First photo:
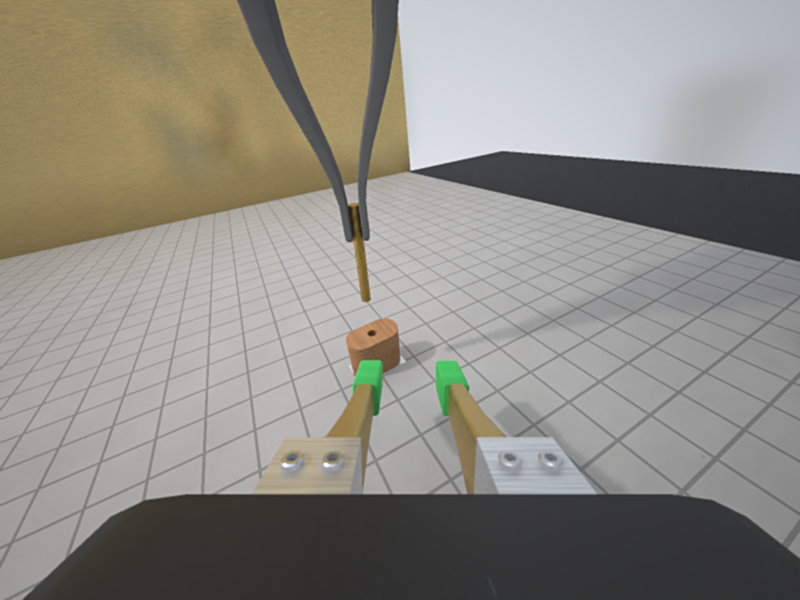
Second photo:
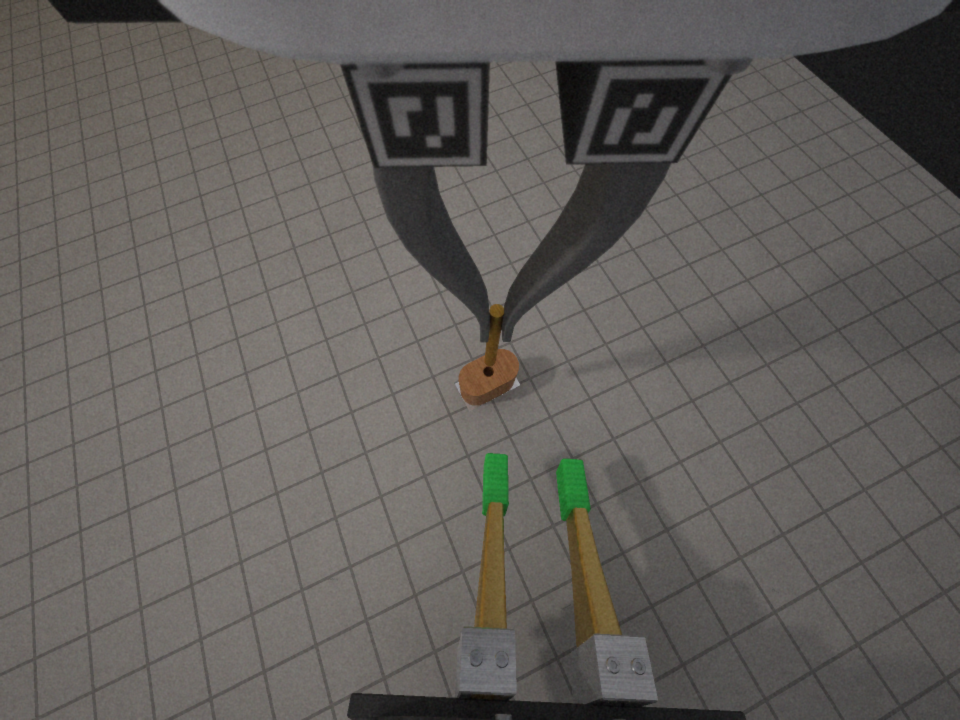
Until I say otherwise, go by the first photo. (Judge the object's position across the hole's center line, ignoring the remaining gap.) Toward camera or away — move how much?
2.6 mm away from the camera.
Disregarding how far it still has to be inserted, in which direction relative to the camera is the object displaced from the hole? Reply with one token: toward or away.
toward
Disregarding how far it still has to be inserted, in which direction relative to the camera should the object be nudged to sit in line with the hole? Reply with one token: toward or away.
away
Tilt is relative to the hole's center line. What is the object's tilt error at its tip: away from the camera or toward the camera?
The tip is off by 3° toward the camera.
